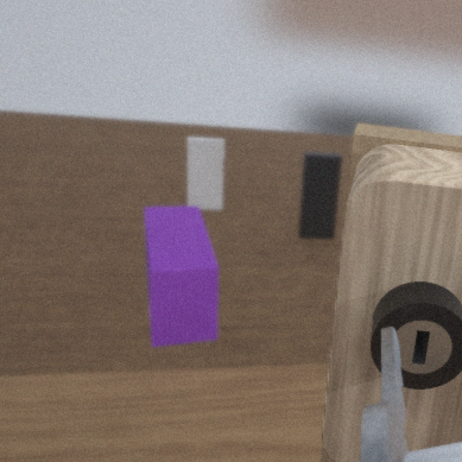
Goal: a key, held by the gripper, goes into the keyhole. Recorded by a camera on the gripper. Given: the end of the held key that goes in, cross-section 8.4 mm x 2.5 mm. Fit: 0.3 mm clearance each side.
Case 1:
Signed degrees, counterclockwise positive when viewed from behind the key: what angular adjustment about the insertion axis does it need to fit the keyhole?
-21.0

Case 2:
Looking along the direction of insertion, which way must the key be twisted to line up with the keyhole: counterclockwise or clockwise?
clockwise

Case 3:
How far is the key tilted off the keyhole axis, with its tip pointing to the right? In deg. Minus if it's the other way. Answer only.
-1.8

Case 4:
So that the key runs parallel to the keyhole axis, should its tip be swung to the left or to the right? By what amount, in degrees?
1.8° right

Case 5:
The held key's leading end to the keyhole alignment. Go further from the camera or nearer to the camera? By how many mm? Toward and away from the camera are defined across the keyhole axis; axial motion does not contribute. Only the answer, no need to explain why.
7.1 mm further

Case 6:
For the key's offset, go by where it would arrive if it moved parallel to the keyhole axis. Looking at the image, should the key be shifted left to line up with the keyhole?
No

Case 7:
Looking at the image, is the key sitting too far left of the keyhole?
Yes
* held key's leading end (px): (391, 336)
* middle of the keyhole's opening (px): (420, 347)
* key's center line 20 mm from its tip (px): (393, 395)
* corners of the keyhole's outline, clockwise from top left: (417, 330), (430, 331), (424, 364), (411, 363)
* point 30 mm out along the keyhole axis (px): (427, 439)
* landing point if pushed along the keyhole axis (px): (391, 321)
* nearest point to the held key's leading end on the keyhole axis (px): (422, 363)
